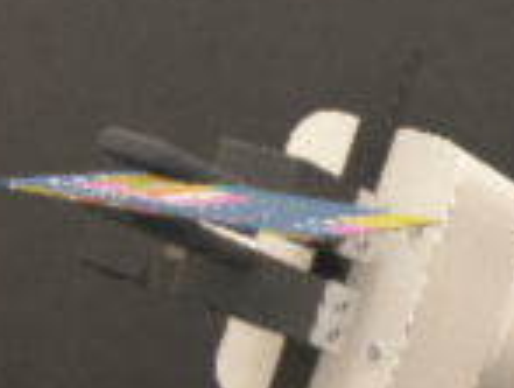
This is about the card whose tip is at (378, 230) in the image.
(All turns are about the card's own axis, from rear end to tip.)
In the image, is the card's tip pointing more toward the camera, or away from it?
Toward

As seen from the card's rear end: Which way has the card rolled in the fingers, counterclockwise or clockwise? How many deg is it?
17° clockwise
